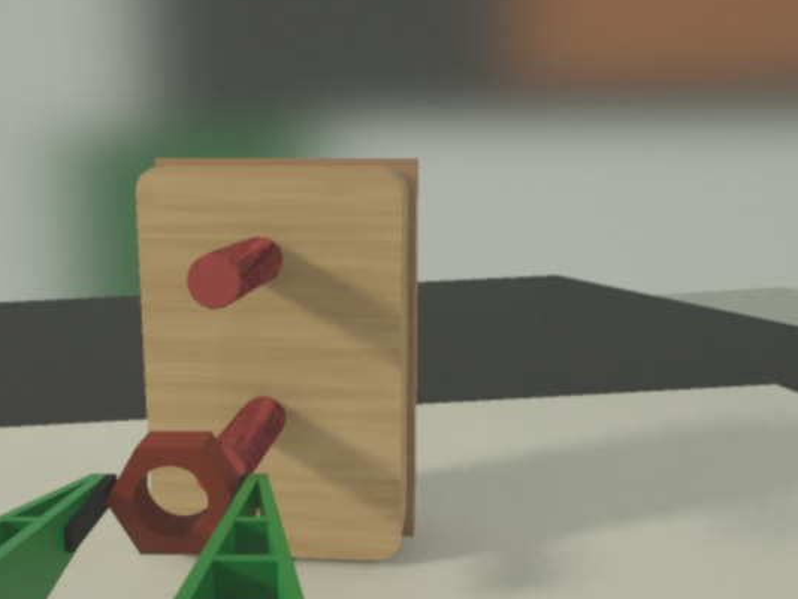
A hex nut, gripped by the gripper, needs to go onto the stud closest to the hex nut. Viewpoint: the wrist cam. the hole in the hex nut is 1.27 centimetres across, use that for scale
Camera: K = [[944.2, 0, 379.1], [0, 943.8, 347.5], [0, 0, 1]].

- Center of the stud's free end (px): (219, 472)
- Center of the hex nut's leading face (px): (182, 482)
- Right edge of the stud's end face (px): (246, 473)
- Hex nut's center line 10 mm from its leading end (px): (170, 501)
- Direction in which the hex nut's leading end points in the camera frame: [0.00, -0.19, 0.98]
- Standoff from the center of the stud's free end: 32.2 mm

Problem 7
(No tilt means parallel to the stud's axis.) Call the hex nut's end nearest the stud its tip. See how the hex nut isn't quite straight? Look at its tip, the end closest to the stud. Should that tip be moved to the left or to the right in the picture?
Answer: Right

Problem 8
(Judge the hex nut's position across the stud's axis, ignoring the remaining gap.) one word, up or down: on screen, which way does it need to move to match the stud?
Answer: down
